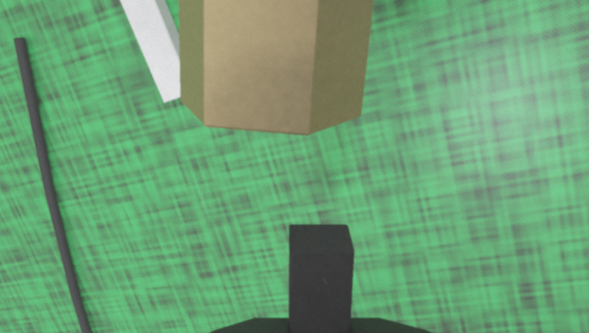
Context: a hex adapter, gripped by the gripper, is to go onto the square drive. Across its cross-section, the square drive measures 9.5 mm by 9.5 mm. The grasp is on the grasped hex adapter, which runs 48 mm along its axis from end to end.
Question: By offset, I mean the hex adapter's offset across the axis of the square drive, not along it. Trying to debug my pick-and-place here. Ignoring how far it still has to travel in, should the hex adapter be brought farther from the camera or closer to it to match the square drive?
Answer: Farther
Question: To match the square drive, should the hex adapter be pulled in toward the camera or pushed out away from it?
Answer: Pushed out
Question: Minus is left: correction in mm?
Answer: 7.2 mm
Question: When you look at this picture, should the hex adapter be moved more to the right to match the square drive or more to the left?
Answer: right
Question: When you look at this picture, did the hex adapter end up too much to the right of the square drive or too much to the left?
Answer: left
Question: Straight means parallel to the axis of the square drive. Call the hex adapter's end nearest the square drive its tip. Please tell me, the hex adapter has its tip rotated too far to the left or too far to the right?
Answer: Too far to the left.
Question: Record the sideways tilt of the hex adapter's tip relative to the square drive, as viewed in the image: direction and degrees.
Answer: Left, 3°
